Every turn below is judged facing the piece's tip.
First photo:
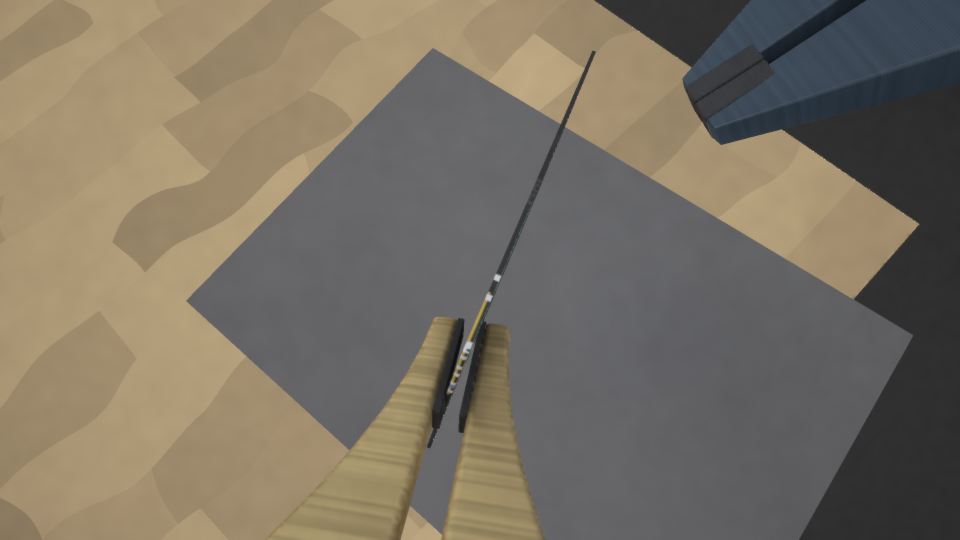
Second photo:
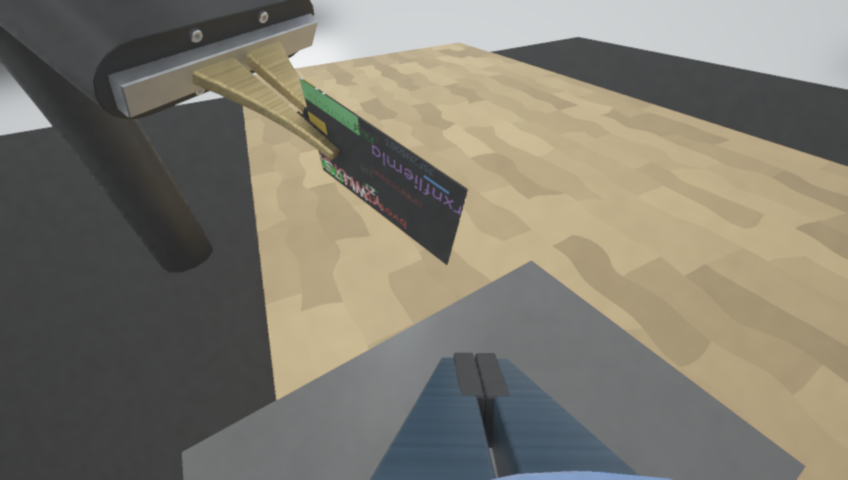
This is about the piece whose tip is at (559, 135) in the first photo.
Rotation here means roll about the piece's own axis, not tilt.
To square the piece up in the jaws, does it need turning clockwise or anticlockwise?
clockwise

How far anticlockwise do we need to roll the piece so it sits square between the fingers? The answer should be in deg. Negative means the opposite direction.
-11
